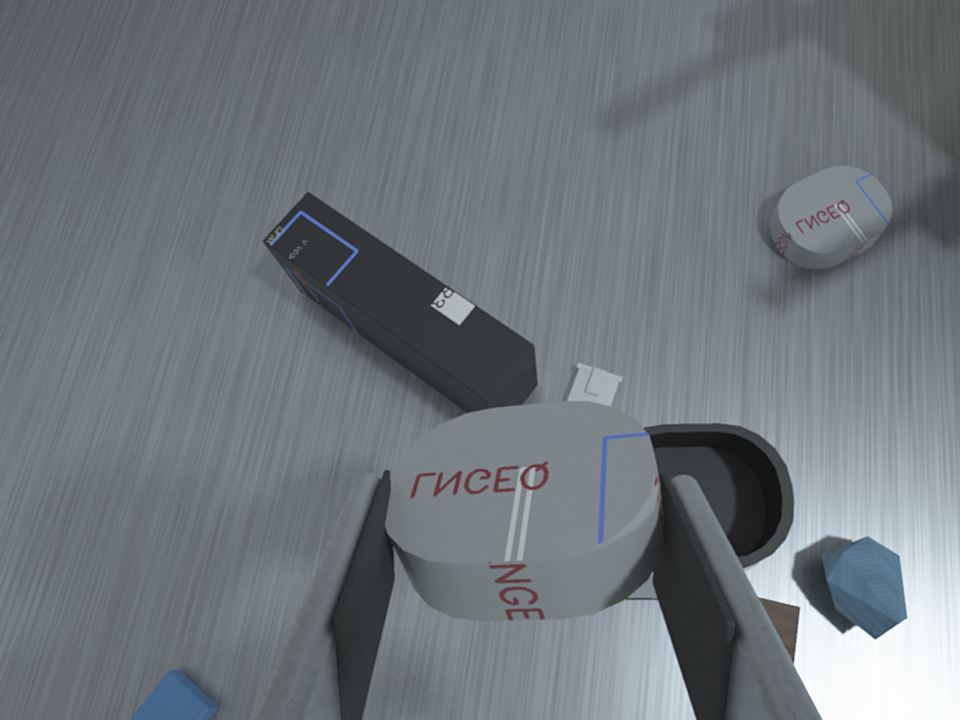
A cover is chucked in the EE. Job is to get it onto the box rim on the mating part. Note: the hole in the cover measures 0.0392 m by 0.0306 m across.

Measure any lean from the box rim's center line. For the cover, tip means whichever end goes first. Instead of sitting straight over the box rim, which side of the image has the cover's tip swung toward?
Right
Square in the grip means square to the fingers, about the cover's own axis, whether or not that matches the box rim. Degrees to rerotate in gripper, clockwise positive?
-8°
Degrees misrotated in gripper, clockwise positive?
+8°
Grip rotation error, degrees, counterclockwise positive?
-8°
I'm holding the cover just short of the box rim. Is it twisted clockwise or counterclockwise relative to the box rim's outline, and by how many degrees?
Clockwise, 2 degrees.
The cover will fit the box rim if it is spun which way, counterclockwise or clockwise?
counterclockwise
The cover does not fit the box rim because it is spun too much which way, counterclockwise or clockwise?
clockwise
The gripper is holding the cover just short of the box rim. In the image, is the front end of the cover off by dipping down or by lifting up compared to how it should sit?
down
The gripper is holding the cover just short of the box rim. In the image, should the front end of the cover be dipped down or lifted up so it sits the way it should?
up
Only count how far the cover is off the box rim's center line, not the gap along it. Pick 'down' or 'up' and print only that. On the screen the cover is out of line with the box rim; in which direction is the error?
down
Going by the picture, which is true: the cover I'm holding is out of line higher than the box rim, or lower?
lower
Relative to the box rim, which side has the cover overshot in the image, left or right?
Left
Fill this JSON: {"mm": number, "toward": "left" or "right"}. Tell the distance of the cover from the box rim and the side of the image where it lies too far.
{"mm": 33, "toward": "left"}
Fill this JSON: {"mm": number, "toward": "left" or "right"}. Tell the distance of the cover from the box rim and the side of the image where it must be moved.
{"mm": 33, "toward": "right"}
